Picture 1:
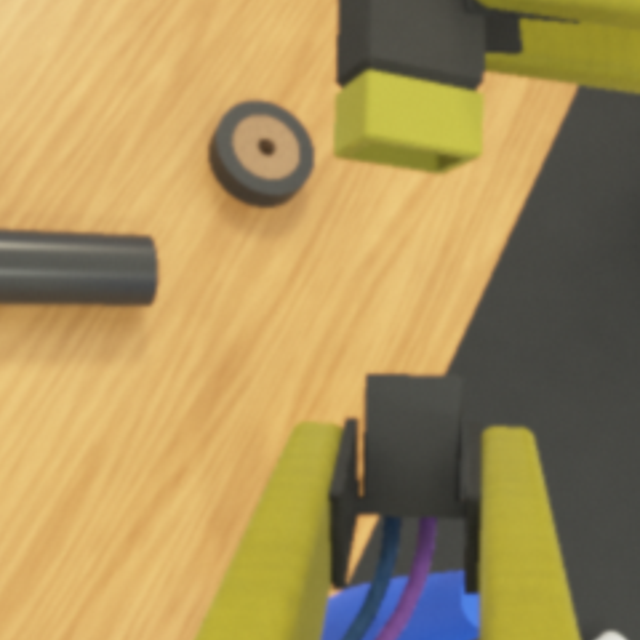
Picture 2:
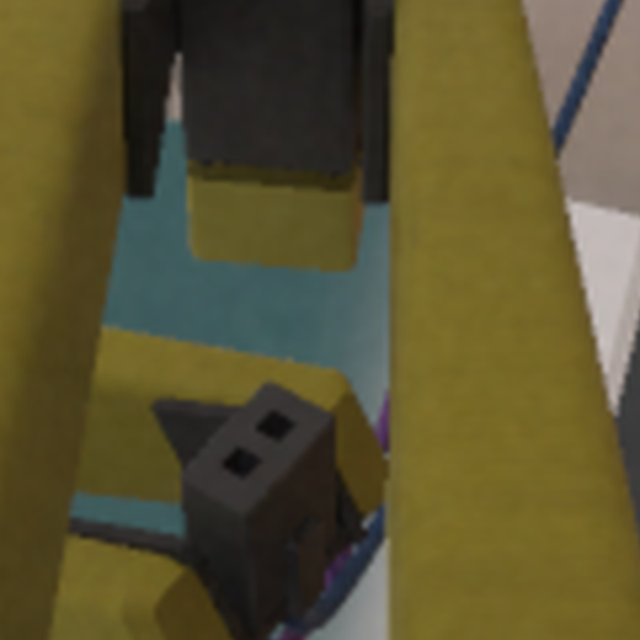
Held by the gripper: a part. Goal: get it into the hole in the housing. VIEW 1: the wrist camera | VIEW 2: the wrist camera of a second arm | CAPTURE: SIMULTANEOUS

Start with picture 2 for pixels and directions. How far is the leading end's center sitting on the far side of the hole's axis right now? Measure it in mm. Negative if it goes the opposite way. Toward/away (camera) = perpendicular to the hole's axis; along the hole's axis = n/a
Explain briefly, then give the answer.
Picture 2: leading end at [258, 444], hole at [288, 186]
Picture 1: leading end at [414, 376], hole at [407, 157]
Let g be the gap along the axis, d the offset away from picture 2's camera, and s the offset to the right in picture 2
s ≈ -2.8 mm
In picture 2 it looks 19.0 mm out along the axis: 0.71 g - 0.7 d - 0.01 s = 19.0
In picture 1 it looks 1.7 mm across the axis (right is positive): -0.82 d - 0.57 s = 1.7
Solving: g = 26.6 mm, d = -0.1 mm
Answer: -0.1
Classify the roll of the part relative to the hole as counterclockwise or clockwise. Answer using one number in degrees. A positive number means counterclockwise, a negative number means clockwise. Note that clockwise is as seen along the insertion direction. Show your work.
Across its leading end, its midline runs from [223, 424] to [295, 464]
Matched to the hole, that would run from [214, 439] to [303, 448]
So it's rolled about 28° counterclockwise
Answer: 28
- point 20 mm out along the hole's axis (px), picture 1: [402, 322]
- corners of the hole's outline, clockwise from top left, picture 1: [349, 157], [373, 142], [465, 158], [438, 171]
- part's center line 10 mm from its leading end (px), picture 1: [412, 460]
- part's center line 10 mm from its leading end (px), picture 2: [262, 527]
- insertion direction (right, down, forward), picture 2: [0.00, -0.77, -0.64]
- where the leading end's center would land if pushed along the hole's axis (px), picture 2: [247, 189]
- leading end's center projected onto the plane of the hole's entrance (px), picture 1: [421, 153]
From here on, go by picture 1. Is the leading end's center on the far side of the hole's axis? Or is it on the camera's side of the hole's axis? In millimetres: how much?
2.2 mm to the camera's side
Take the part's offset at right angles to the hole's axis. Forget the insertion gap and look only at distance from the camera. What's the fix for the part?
Move it away from the camera.
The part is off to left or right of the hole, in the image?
Right
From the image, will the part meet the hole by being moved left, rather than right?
Yes
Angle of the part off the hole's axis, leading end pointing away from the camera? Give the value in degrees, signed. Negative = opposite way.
0
